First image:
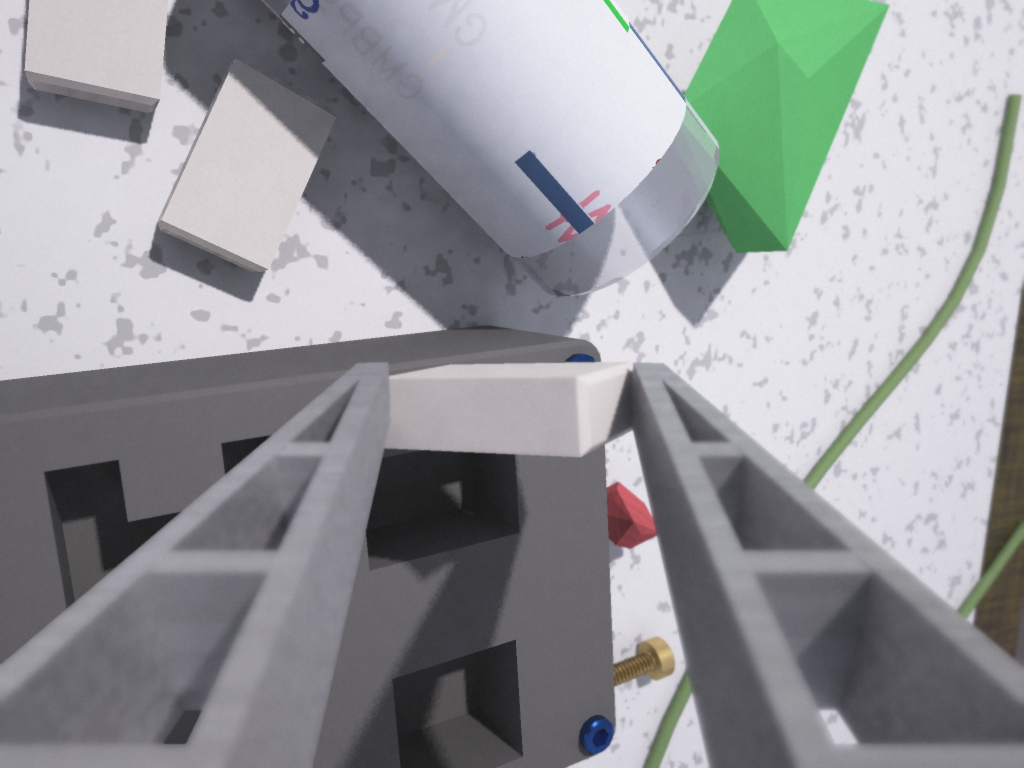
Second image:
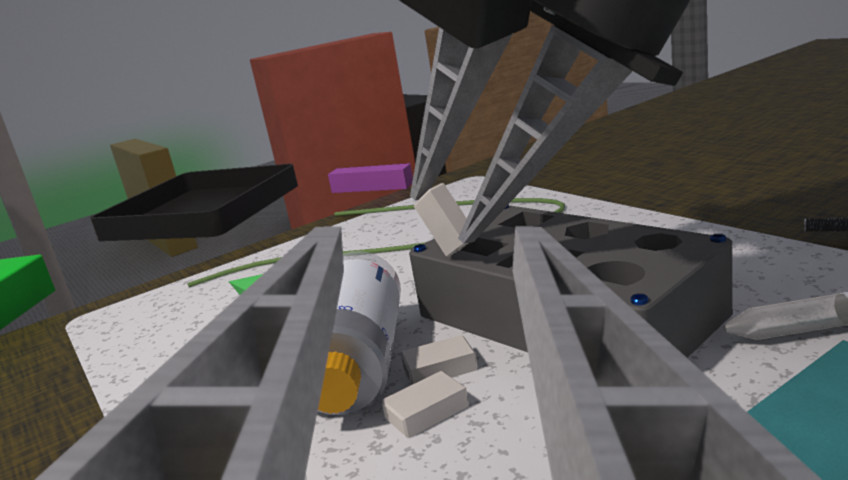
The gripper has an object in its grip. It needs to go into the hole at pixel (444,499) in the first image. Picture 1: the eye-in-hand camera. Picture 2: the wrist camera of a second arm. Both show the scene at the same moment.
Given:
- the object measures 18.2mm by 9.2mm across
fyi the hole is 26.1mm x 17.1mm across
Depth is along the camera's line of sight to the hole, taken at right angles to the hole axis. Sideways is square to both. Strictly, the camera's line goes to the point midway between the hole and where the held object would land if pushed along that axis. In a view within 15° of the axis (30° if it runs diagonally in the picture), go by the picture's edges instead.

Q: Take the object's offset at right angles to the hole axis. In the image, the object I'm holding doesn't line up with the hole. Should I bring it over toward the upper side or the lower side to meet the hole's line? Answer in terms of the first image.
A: lower
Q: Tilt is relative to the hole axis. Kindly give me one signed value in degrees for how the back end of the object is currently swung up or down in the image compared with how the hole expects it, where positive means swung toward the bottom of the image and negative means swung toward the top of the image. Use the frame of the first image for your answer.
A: -21°
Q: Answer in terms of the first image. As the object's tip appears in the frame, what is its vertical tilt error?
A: Tip tilted down
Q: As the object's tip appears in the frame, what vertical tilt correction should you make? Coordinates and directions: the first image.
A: Tip tilted up
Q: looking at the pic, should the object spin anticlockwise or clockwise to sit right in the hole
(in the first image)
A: anticlockwise
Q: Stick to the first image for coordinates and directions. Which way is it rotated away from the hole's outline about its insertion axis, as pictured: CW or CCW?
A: CW
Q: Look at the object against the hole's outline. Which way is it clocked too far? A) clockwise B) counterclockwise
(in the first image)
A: A
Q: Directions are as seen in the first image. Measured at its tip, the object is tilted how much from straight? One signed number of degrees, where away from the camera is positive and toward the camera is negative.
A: -27°
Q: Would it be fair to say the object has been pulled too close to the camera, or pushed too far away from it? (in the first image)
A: pulled
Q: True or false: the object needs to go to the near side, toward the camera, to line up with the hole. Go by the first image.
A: False
